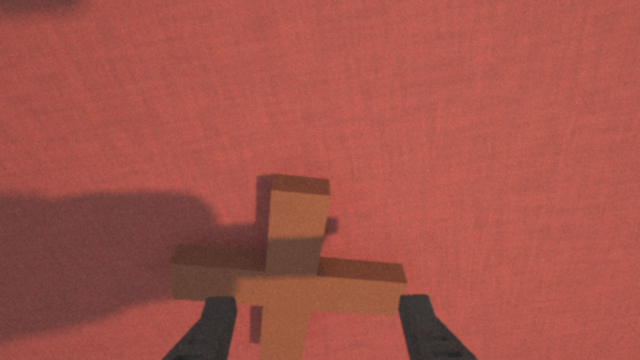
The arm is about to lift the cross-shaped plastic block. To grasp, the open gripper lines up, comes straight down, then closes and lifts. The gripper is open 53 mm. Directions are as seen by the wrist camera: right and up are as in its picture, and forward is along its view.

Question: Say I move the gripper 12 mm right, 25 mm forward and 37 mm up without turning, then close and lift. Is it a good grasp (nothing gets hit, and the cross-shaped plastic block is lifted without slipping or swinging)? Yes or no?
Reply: No
